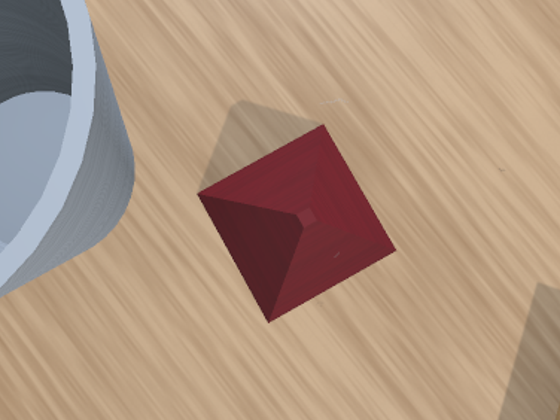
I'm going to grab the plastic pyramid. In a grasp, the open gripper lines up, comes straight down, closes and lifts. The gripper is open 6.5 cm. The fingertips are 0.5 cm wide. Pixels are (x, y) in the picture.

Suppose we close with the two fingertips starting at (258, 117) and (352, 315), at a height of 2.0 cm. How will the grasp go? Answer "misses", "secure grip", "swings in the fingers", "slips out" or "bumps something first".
slips out
